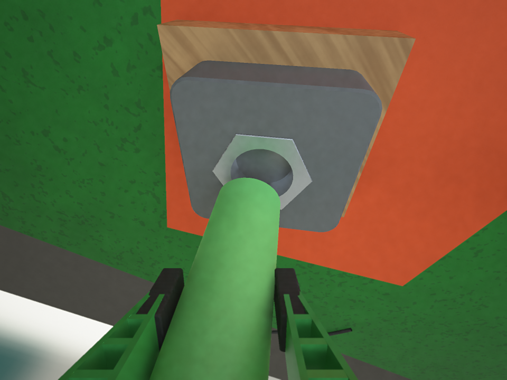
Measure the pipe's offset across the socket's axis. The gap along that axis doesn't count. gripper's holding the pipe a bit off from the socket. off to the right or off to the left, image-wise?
to the left
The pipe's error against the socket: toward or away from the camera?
Away
